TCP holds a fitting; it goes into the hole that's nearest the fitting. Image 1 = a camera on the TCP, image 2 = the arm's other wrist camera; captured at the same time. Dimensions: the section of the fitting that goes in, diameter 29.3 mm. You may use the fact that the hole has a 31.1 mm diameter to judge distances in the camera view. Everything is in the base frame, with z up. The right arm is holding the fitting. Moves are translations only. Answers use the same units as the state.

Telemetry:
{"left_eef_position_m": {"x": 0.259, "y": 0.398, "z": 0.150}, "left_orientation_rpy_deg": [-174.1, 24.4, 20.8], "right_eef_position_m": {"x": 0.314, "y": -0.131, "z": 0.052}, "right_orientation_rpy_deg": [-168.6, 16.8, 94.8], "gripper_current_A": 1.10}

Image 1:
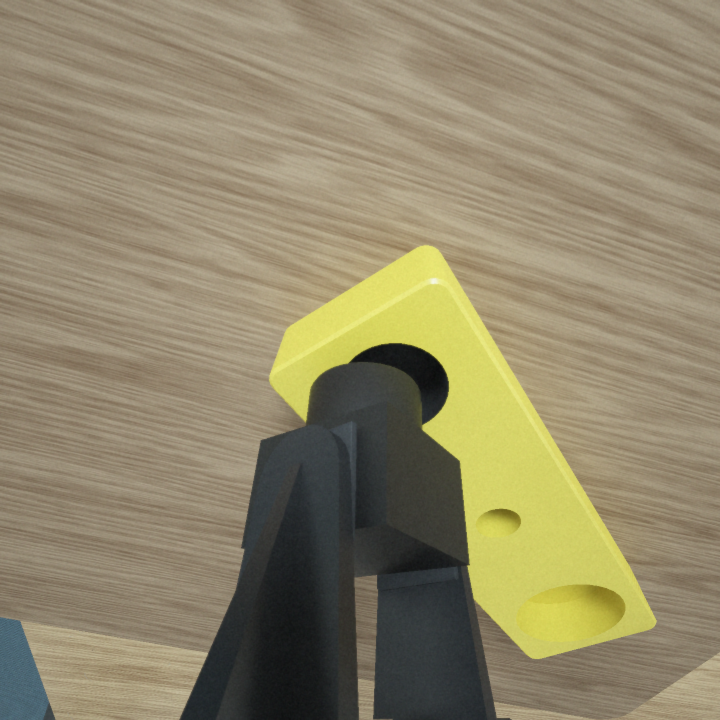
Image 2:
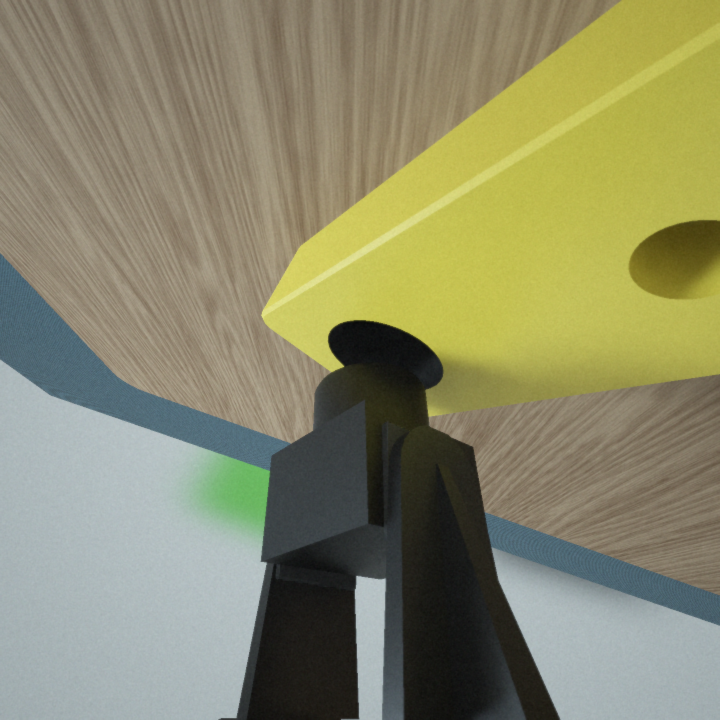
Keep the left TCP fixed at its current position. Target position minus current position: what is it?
{"x": 0.000, "y": 0.000, "z": 0.000}
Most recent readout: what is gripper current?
1.10 A
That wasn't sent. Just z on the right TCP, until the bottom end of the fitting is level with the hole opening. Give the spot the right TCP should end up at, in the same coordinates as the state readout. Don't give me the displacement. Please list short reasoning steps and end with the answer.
Now at {"x": 0.314, "y": -0.131, "z": 0.052}
Move by {"x": 0.000, "y": 0.000, "z": -0.006}
x: 0.314 + 0.000 = 0.314
y: -0.131 + 0.000 = -0.131
z: 0.052 - 0.006 = 0.046
Answer: {"x": 0.314, "y": -0.131, "z": 0.046}
